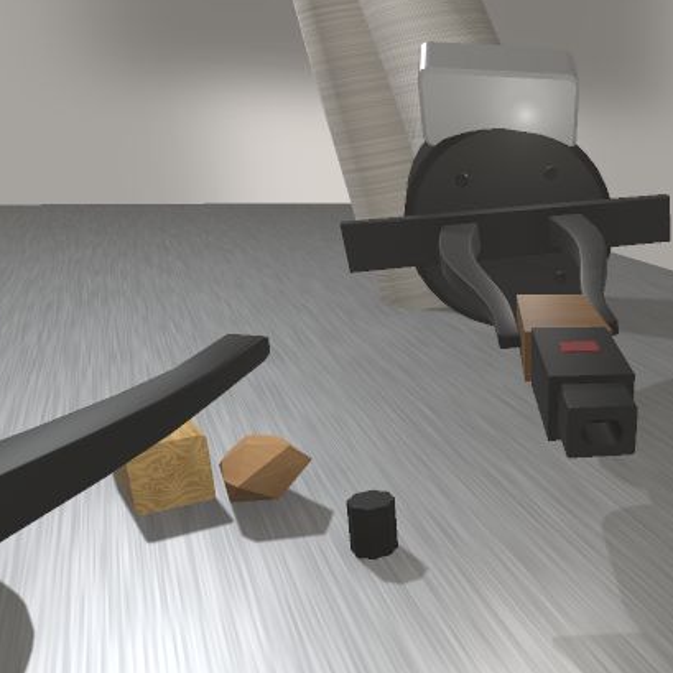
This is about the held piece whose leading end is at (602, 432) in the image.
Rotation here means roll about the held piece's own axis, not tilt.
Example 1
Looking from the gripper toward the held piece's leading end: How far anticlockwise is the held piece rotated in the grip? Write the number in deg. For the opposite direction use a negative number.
+6.2
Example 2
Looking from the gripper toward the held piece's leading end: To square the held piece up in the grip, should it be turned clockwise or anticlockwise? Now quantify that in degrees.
6.2 deg clockwise
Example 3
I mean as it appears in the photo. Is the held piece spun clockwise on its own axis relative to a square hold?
Yes
